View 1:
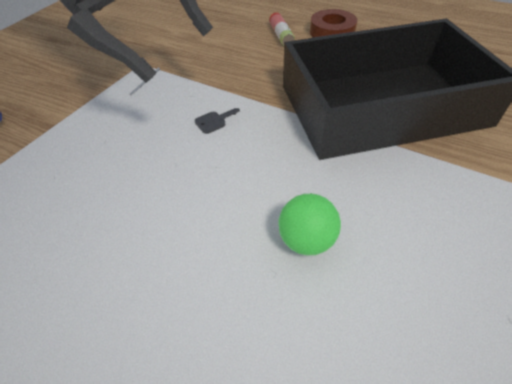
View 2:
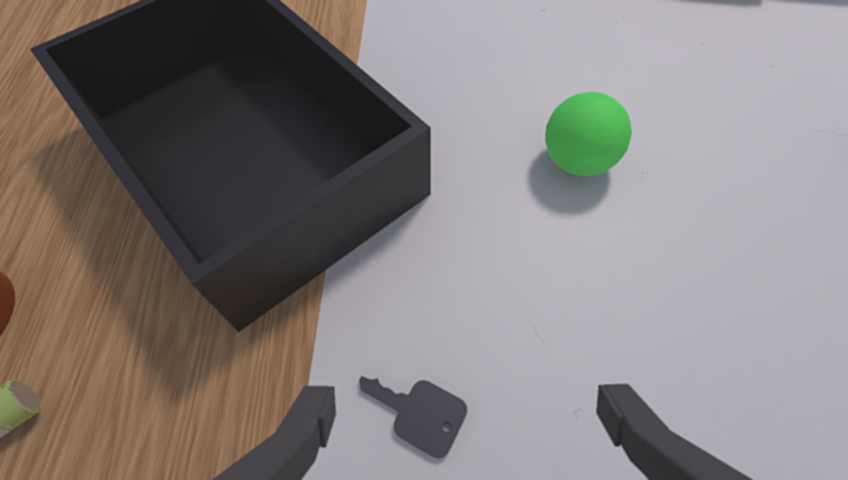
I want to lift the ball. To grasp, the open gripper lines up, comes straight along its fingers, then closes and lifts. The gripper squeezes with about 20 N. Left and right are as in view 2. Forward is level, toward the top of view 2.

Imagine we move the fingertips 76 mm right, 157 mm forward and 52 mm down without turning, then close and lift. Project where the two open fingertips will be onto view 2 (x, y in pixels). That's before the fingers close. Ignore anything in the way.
(519, 121) and (659, 120)

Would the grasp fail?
No

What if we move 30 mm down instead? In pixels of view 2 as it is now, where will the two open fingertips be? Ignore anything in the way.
(350, 420) and (571, 419)

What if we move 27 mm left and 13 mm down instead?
(254, 409) and (495, 408)
